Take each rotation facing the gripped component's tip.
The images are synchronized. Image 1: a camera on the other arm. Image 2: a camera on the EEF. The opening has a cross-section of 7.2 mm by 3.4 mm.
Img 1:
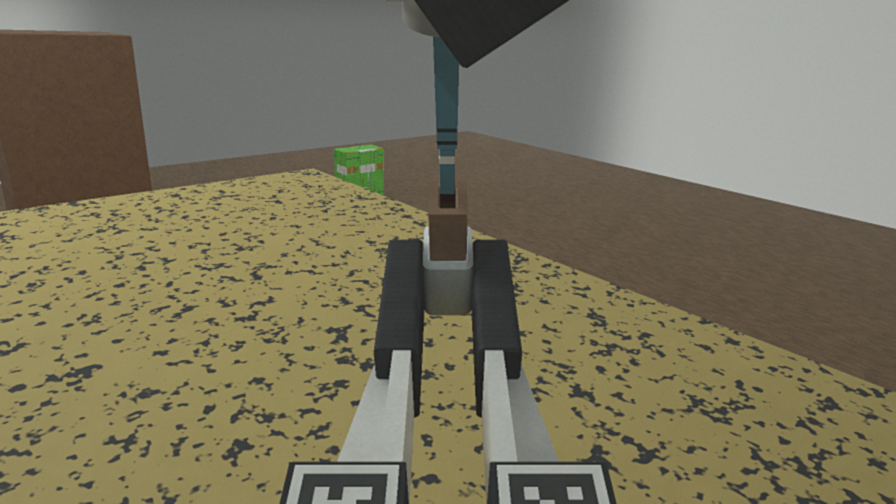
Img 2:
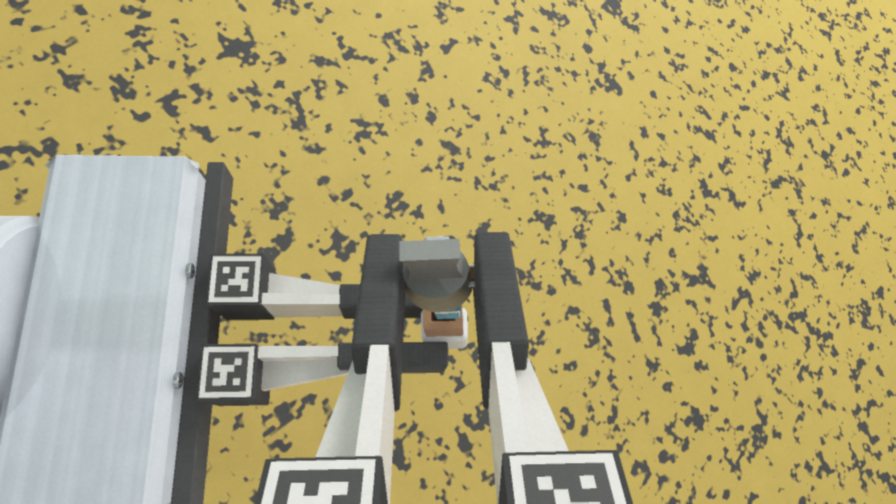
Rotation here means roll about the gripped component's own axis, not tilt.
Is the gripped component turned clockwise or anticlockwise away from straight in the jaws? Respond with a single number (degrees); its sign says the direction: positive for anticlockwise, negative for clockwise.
0
